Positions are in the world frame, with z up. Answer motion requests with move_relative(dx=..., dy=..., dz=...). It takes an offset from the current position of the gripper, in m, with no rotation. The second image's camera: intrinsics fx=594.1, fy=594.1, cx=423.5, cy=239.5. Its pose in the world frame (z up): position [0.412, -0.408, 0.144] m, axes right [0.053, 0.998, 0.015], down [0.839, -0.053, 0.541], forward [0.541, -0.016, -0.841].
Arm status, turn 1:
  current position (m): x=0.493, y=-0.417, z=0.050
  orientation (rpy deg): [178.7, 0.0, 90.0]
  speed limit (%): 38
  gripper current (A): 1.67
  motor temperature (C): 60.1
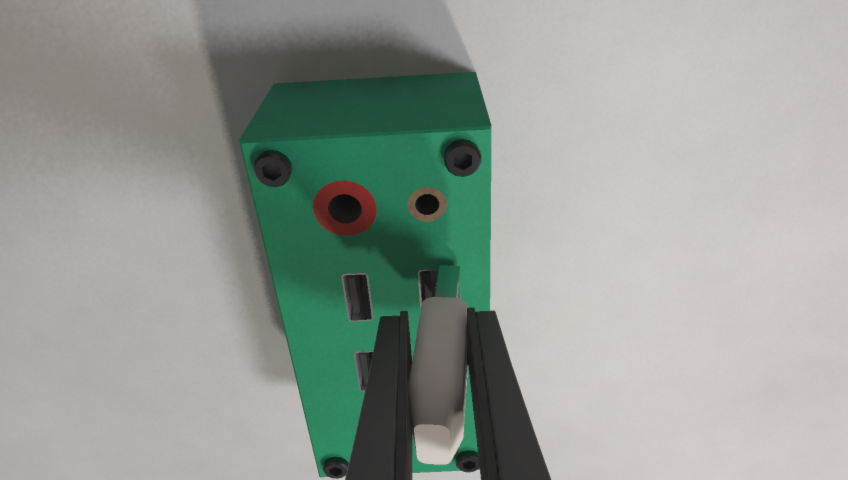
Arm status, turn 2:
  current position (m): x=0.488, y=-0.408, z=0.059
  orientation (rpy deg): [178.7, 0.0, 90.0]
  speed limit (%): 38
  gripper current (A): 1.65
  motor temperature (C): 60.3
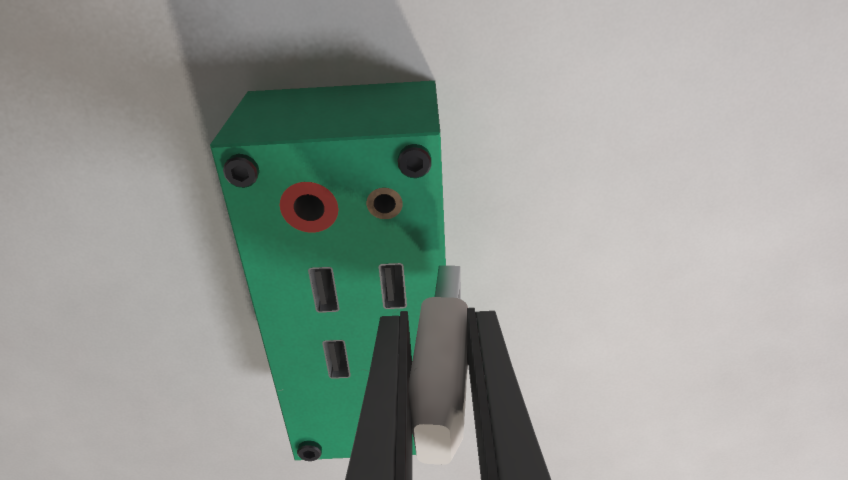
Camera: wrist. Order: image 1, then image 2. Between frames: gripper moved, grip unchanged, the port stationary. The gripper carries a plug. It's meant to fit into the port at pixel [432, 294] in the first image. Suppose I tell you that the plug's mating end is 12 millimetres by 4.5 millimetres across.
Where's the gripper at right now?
x=0.488, y=-0.408, z=0.059
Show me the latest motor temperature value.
60.3 C
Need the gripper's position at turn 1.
x=0.493, y=-0.417, z=0.050
